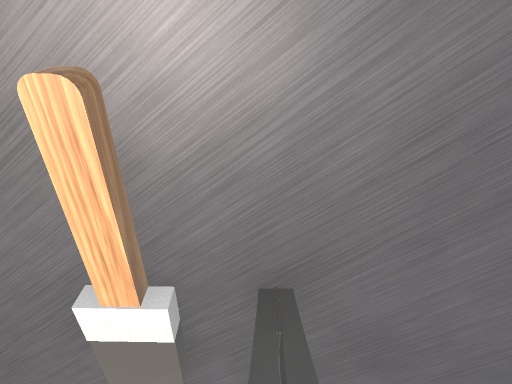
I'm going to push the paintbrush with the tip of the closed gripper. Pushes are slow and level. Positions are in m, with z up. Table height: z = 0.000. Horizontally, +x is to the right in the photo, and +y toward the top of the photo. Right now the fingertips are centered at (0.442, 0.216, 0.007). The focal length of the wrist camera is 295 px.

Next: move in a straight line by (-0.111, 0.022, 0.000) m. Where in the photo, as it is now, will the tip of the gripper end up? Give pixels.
(20, 265)

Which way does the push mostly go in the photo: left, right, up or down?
left

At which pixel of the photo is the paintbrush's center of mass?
(125, 297)

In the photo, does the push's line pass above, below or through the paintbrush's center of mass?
Above it

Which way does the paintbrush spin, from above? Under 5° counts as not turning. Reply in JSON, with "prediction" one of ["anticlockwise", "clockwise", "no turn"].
{"prediction": "anticlockwise"}
